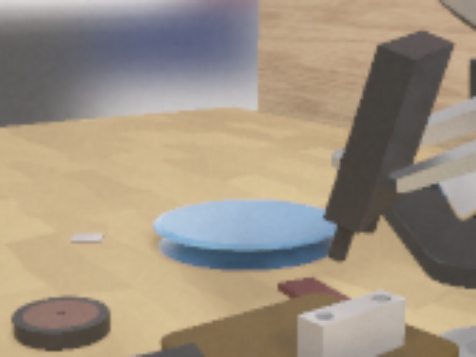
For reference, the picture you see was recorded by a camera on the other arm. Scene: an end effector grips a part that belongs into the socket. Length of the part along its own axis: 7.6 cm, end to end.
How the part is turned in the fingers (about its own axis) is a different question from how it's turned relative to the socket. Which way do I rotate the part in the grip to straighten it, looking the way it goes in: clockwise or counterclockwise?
clockwise

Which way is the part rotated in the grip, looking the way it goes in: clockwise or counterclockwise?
counterclockwise

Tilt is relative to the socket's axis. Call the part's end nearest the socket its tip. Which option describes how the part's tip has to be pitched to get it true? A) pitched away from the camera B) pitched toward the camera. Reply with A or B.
B

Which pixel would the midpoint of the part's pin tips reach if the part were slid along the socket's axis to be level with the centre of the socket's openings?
[350, 306]

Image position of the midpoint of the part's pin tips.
[352, 243]

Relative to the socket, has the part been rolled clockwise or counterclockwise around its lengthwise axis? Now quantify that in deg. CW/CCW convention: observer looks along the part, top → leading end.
Counterclockwise, 25 degrees

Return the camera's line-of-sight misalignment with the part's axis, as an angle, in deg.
63 degrees

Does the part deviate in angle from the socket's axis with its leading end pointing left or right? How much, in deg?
Left, 15 degrees

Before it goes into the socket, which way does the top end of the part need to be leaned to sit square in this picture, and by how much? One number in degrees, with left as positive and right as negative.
15°

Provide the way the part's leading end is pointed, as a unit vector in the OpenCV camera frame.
[-0.27, 0.87, 0.42]

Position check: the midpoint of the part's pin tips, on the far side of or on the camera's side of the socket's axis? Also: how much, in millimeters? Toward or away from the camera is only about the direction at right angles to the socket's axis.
Hard to tell from this view: somewhere between 8 mm to the camera's side and 5 mm to the far side. A closer look or another angle would help.

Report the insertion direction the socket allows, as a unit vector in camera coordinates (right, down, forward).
[-0.01, 0.97, 0.24]

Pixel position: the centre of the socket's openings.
[353, 307]

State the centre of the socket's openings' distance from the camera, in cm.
29.6 cm

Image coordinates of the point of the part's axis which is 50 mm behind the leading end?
[395, 115]
